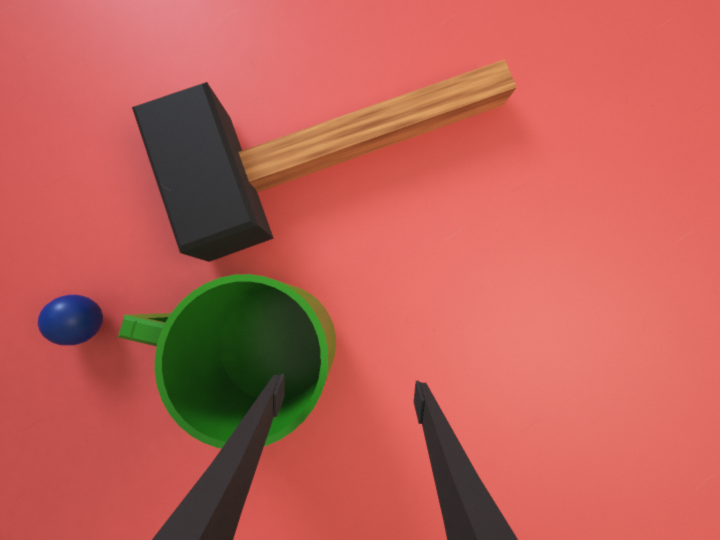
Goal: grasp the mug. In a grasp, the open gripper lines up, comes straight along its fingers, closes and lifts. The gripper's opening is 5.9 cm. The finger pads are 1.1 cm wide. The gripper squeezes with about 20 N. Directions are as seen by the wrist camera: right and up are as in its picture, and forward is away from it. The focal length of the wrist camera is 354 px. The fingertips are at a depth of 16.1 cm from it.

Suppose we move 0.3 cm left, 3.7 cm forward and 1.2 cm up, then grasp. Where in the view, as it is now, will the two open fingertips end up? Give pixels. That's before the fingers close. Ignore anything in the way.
(293, 341) and (399, 346)

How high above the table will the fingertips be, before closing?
5.0 cm

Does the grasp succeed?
Yes.

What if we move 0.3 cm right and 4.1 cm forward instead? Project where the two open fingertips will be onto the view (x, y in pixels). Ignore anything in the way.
(304, 361) and (407, 366)

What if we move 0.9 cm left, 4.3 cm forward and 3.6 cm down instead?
(285, 422) and (387, 427)
